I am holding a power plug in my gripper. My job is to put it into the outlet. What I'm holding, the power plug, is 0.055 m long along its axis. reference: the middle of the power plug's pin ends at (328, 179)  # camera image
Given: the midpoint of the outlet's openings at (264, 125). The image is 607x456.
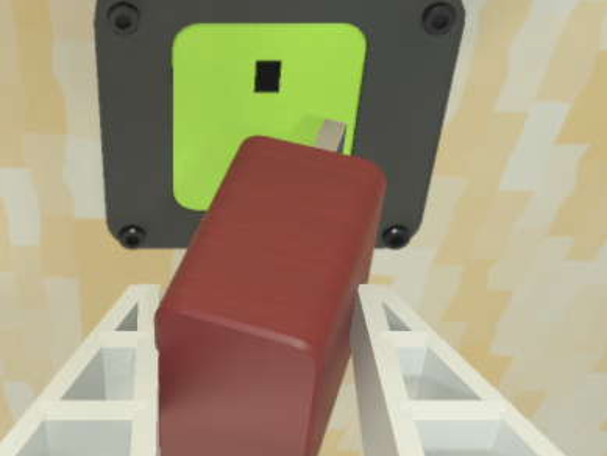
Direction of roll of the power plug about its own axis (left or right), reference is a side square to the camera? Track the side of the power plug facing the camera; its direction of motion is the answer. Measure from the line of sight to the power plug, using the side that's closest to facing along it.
Left
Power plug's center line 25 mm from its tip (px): (289, 276)
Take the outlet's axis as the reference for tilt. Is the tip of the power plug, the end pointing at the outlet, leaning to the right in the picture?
Yes
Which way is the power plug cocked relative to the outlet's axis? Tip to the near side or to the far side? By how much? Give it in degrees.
0.0°
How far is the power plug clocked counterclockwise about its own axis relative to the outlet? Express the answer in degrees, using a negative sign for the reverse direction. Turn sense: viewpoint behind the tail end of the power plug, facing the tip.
0.0
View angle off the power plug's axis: 43.5°
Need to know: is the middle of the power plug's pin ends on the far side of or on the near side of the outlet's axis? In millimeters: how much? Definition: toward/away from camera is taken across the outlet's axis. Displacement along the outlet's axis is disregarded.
3 mm to the far side
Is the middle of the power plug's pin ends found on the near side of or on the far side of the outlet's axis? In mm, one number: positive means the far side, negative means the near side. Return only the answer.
3
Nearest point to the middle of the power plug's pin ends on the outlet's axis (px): (269, 176)
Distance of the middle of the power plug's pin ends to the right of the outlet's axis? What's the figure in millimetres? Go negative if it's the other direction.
10
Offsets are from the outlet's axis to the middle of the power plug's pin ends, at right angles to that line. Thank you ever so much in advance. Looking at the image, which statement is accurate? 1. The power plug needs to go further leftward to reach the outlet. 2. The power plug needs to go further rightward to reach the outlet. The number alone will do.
1
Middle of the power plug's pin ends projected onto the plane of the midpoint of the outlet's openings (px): (320, 128)
